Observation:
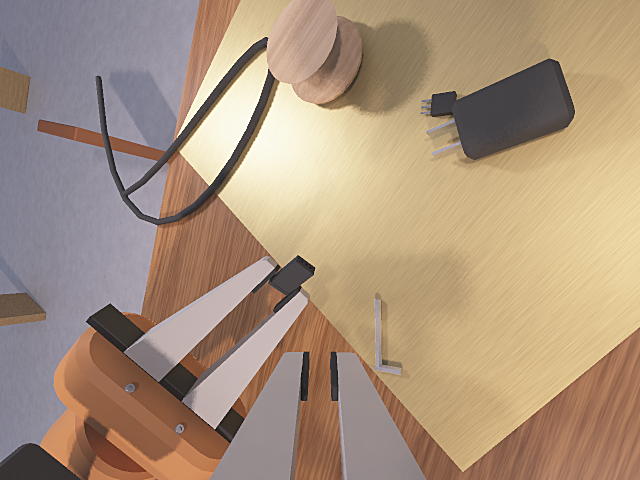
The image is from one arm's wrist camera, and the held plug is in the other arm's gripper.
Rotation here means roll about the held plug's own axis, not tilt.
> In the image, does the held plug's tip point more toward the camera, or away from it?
toward
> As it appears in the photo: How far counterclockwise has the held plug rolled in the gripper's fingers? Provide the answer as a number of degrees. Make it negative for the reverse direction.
13
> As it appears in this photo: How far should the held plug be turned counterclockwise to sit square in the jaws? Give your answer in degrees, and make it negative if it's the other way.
-13
